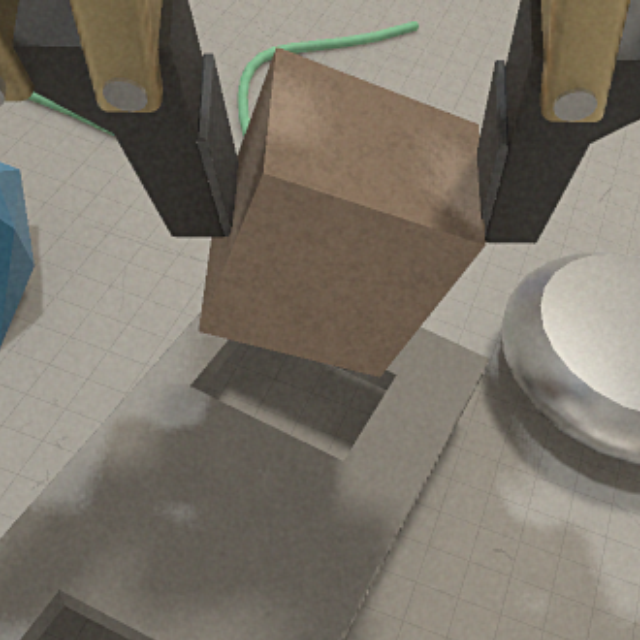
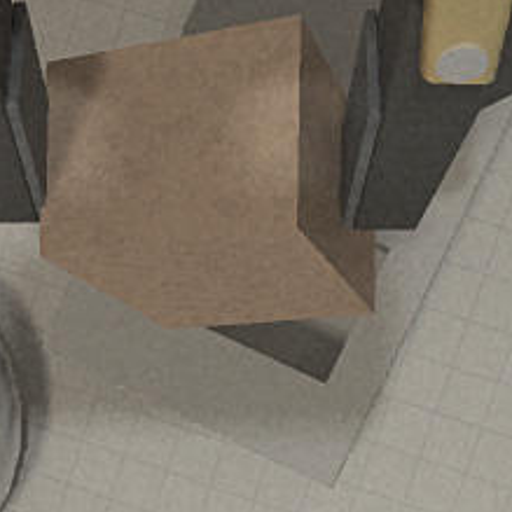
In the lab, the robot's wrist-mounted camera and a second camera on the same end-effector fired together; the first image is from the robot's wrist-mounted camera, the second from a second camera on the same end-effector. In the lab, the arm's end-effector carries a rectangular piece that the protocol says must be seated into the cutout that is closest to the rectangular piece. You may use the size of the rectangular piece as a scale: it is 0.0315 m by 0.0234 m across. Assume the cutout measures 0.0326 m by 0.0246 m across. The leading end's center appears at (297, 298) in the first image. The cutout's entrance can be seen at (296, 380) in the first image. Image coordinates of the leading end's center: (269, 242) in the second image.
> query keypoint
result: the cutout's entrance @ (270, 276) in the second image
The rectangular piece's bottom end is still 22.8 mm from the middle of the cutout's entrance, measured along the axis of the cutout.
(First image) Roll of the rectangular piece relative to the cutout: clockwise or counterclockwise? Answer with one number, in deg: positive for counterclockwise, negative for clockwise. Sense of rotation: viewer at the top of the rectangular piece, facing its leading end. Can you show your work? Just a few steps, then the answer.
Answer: Across its leading end, its midline runs from (206, 273) to (380, 321)
Matched to the cutout, that would run from (220, 244) to (372, 351)
So it's rolled about 26° counterclockwise
Answer: 26

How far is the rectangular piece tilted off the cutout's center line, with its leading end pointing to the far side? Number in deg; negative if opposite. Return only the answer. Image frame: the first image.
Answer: 7

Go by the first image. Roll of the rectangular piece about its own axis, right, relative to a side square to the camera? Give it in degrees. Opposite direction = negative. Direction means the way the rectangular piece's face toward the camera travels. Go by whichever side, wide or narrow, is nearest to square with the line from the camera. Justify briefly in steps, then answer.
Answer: Across its leading end, its midline runs from (206, 273) to (380, 321)
Square to the camera, that would run from (214, 250) to (375, 344)
So it's rolled about 19° right
Answer: 19

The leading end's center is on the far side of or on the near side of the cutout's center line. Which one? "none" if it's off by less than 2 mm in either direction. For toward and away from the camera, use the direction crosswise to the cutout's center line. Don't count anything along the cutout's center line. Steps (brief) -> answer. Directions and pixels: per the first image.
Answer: Leading end at (297, 298), cutout at (296, 380)
Gap along the axis ≈ 22.8 mm
Pushed straight in, it lands at (285, 383)
Its miss has a component of 4.4 px to the near side
Scale that way ≈ 3.97 px/mm
Offset = 4.4 / 3.97 = 1.1 mm
Answer: none

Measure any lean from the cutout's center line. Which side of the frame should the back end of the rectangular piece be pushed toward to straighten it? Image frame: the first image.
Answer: Left

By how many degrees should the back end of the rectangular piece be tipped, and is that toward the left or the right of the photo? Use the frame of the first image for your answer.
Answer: 14°, toward the left.
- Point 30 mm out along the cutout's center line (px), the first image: (313, 264)
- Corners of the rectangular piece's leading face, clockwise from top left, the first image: (213, 219), (381, 270), (380, 377), (198, 331)
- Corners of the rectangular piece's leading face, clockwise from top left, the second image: (172, 177), (376, 150), (374, 313), (168, 329)
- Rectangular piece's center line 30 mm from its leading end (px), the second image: (186, 161)
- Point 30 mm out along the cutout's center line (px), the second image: (249, 239)
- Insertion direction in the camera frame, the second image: [0.13, -0.05, 0.99]
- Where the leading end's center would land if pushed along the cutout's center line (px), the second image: (282, 270)

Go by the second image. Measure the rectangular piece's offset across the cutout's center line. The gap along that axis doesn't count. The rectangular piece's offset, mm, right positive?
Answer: 2.1 mm

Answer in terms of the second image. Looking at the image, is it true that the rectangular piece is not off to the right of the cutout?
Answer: No
